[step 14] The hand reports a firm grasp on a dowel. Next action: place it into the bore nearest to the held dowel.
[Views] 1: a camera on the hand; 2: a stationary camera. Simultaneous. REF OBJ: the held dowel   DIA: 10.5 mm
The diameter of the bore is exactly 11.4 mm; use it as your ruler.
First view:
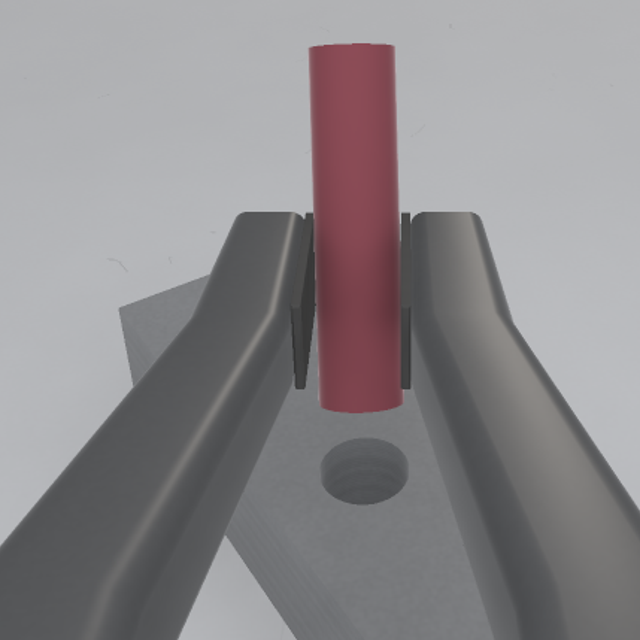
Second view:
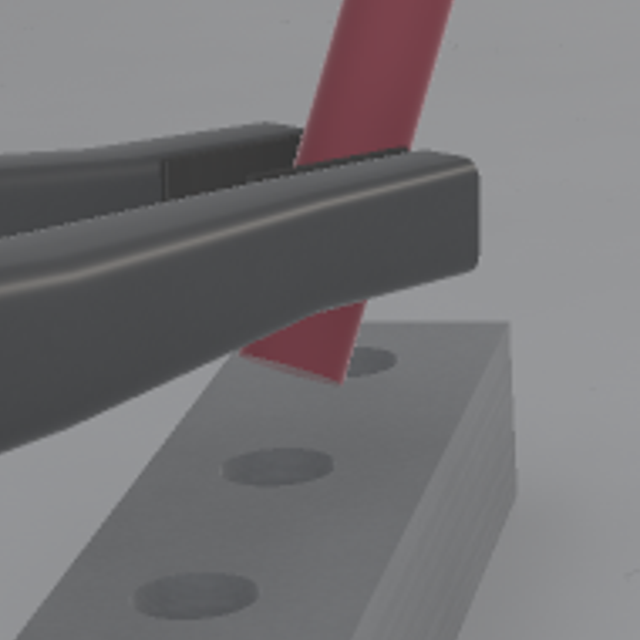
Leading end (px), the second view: (290, 370)
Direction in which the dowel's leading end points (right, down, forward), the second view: [-0.28, 0.95, -0.11]
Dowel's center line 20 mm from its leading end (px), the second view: (348, 171)
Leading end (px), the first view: (361, 402)
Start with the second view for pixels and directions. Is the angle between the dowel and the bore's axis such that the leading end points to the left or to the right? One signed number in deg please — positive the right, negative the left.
-20
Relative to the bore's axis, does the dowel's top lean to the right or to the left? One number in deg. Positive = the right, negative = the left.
20
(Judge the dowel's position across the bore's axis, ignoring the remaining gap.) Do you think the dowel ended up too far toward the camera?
No
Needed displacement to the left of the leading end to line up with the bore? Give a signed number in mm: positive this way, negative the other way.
1.8
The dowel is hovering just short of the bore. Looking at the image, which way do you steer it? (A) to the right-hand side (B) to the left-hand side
B
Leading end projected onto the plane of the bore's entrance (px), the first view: (363, 454)
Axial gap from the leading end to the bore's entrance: 9.0 mm
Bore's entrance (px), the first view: (364, 470)
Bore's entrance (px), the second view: (277, 466)
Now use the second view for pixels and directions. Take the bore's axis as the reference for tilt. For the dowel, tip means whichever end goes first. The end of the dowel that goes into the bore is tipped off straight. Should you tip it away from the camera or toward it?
away
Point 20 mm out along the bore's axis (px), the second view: (264, 266)
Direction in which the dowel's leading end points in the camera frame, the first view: [0.03, 1.00, 0.06]
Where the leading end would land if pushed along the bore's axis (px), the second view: (296, 459)
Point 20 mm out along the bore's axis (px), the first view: (359, 346)
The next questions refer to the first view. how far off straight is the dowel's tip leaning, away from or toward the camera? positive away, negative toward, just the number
-29°
